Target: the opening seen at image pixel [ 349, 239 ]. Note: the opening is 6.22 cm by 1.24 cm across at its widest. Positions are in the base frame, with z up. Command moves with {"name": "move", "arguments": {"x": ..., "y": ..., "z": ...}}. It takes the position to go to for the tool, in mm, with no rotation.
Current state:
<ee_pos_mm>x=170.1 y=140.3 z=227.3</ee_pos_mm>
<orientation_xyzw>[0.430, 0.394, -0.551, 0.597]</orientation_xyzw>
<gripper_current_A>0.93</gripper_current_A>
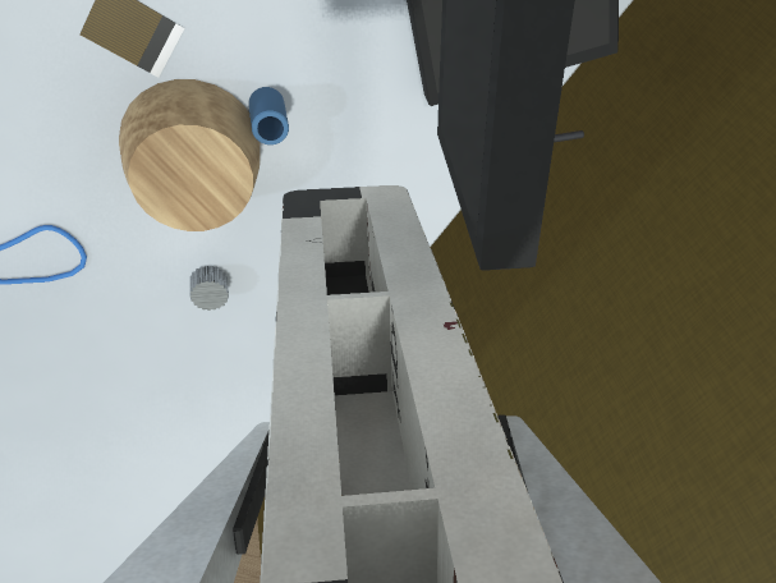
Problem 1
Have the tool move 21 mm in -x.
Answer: {"name": "move", "arguments": {"x": 149.1, "y": 140.3, "z": 227.3}}
